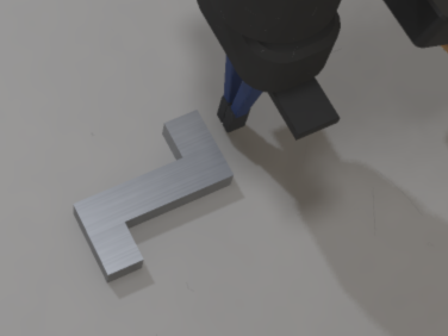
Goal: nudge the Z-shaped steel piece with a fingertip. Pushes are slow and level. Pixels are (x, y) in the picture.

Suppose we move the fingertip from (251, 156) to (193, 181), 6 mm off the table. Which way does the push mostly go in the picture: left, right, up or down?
left

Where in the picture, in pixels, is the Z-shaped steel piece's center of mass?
(153, 194)

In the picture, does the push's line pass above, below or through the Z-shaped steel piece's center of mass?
Through it

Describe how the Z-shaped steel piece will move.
It slides along with almost no turn.
